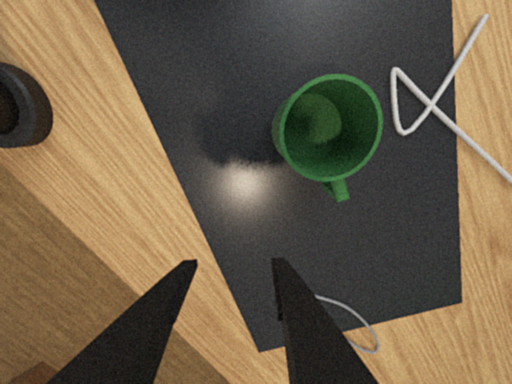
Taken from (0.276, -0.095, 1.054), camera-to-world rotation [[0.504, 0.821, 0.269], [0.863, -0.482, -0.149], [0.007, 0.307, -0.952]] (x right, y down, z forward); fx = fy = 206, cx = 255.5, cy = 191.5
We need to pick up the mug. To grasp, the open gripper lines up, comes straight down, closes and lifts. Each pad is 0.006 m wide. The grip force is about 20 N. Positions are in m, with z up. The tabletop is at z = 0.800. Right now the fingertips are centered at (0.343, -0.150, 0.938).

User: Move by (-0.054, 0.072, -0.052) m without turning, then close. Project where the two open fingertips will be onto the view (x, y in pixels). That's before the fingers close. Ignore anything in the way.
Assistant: (251, 128) and (313, 127)

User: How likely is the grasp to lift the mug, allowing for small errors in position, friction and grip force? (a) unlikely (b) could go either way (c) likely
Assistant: a

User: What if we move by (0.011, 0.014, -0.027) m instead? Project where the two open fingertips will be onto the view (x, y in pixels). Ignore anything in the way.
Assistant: (229, 243) and (290, 241)

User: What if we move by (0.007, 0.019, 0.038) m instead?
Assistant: (217, 305) and (318, 303)

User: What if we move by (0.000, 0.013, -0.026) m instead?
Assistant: (220, 233) and (283, 232)

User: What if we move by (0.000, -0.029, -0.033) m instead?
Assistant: (179, 252) and (236, 251)
